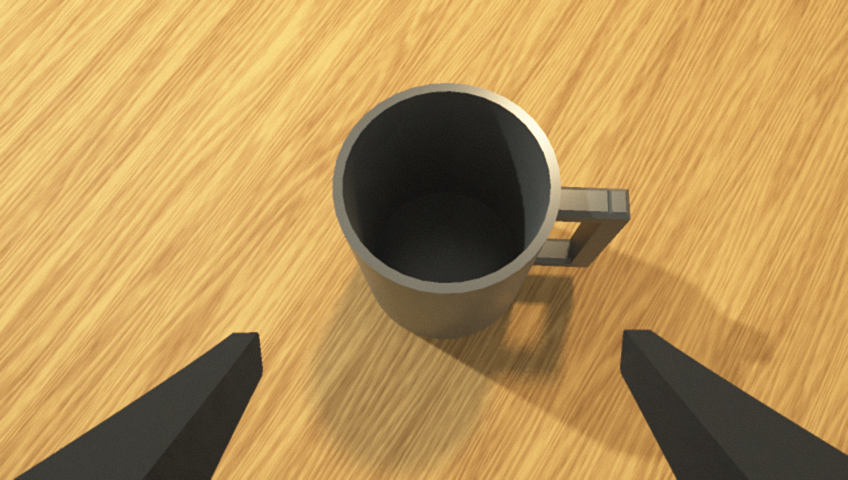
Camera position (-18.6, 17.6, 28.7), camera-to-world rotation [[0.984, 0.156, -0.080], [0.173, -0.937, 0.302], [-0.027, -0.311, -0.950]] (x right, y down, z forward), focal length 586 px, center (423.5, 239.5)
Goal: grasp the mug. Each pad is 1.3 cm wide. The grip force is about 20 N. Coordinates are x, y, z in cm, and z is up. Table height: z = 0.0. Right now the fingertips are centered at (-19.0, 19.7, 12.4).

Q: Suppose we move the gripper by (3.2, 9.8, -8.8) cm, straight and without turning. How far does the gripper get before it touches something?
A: About 5.4 cm

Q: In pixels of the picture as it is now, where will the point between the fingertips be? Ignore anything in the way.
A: (543, 178)

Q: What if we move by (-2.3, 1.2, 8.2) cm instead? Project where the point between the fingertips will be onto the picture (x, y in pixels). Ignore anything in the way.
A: (299, 176)

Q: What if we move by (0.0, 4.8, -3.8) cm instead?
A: (462, 232)
